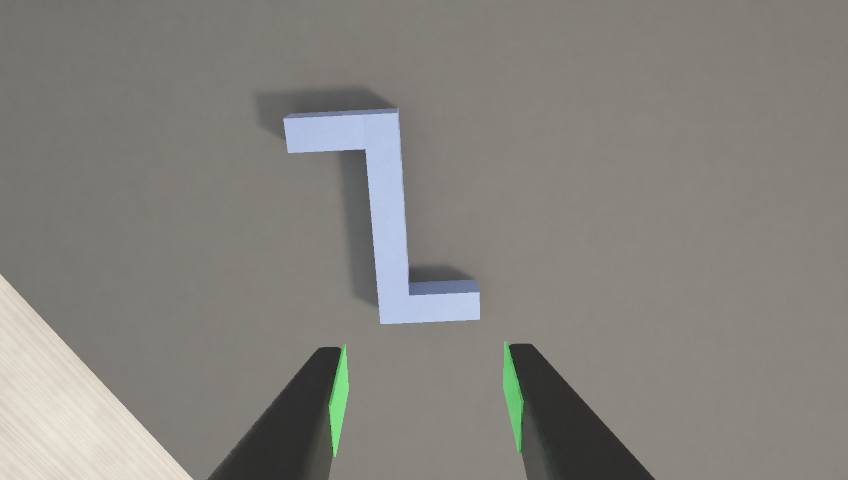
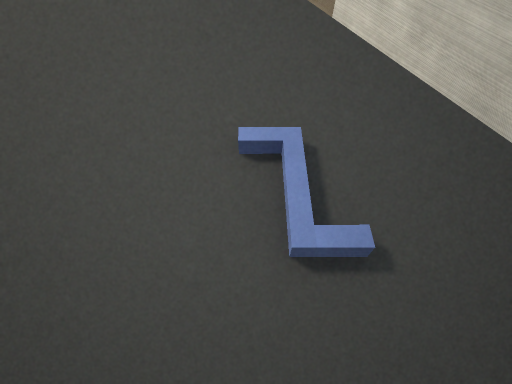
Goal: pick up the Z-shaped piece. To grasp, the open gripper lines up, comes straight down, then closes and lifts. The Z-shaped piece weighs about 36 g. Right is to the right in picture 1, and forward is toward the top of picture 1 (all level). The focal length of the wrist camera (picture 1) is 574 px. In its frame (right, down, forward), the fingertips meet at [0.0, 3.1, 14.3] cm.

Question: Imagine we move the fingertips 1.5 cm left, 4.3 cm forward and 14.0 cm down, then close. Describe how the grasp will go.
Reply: A finger hits the Z-shaped piece on the way in.

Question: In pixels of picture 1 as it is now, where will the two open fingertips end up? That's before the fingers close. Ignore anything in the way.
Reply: [346, 110] and [432, 108]

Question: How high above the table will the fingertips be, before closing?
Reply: 0.9 cm
